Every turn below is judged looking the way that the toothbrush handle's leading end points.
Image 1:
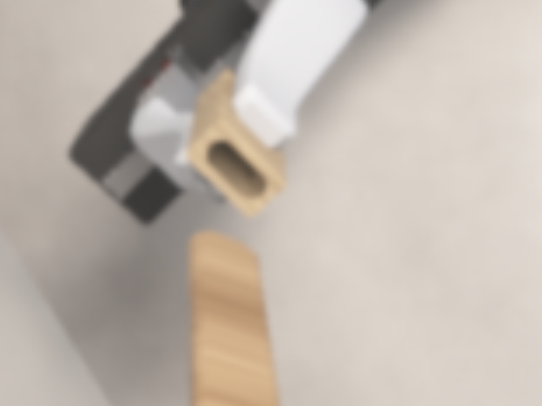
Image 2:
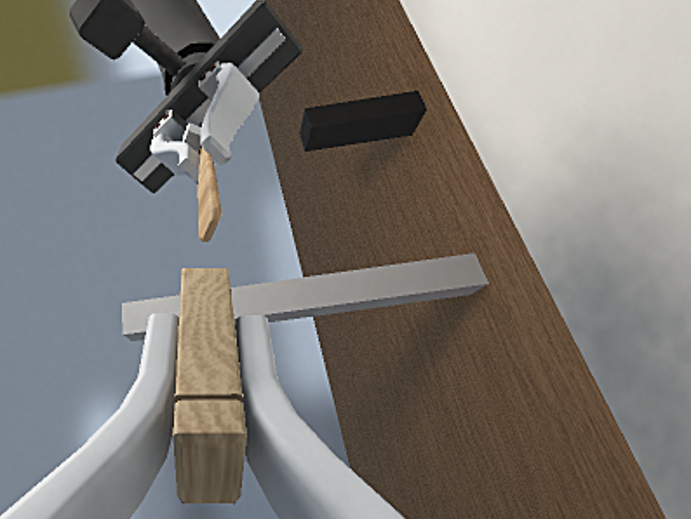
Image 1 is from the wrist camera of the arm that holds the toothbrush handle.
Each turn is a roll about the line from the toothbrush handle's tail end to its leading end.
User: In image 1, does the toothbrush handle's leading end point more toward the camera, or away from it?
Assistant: Away
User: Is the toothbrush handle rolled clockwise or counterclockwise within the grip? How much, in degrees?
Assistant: 24° clockwise
